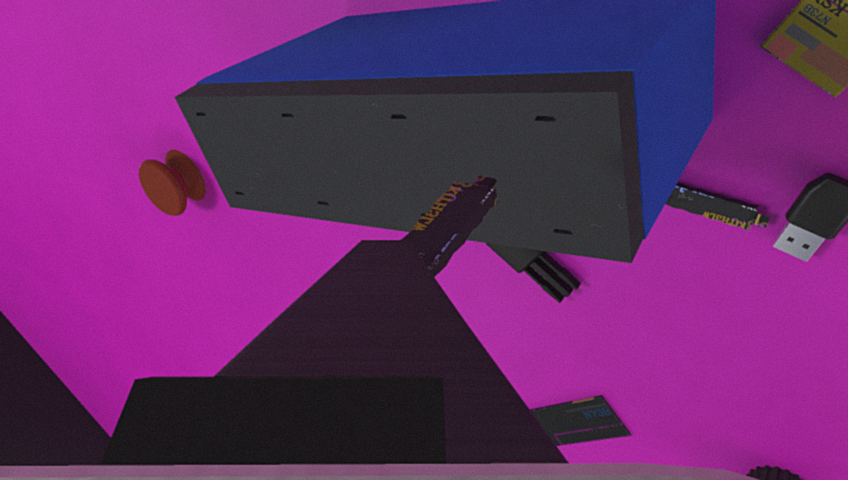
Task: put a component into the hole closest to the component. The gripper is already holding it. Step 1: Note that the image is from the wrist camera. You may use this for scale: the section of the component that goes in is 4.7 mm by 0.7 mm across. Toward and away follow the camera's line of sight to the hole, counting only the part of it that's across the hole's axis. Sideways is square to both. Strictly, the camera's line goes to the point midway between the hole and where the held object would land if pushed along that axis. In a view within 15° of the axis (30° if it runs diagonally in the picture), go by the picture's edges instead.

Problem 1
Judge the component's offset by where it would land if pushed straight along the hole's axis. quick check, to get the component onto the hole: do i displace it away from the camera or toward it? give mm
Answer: toward the camera, 1 mm
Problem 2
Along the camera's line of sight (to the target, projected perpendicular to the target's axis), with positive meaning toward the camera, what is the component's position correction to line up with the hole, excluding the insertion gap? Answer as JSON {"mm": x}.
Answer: {"mm": 1}
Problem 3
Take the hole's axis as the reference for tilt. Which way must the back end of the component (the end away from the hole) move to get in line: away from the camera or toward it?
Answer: Toward it
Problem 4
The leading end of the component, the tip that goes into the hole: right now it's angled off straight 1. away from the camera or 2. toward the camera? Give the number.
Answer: 2
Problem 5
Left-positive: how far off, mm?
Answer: 1 mm
